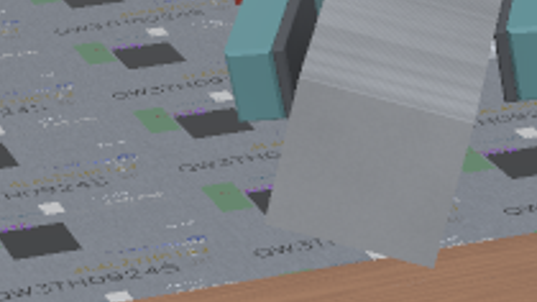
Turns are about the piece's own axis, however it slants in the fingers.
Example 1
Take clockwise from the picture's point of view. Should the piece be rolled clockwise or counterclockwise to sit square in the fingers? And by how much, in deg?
Counterclockwise, 22°
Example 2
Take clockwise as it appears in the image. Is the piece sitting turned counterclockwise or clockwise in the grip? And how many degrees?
Clockwise, 22°
